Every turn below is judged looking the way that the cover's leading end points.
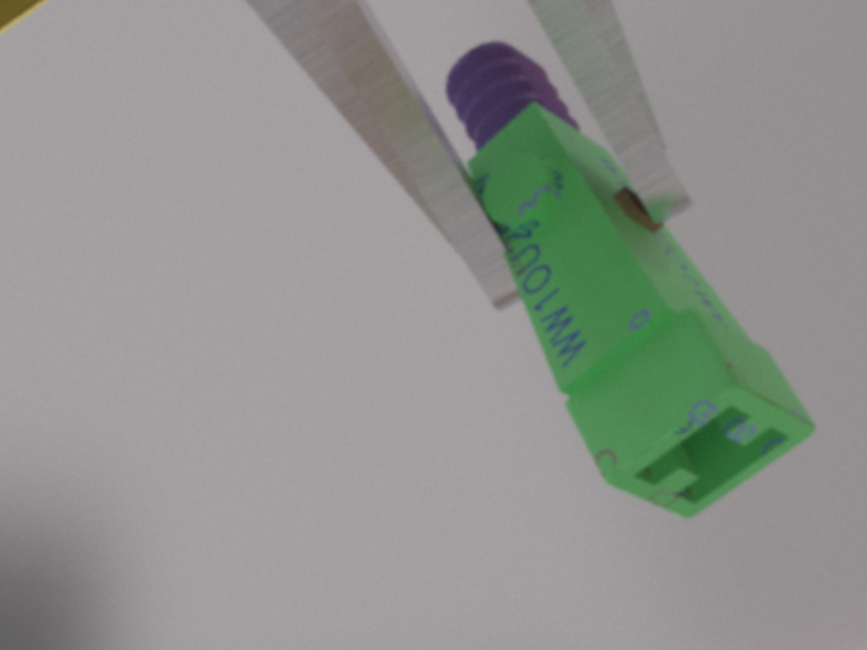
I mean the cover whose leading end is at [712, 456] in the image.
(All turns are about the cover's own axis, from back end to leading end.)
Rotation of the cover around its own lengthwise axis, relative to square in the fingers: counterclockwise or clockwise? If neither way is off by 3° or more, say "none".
clockwise
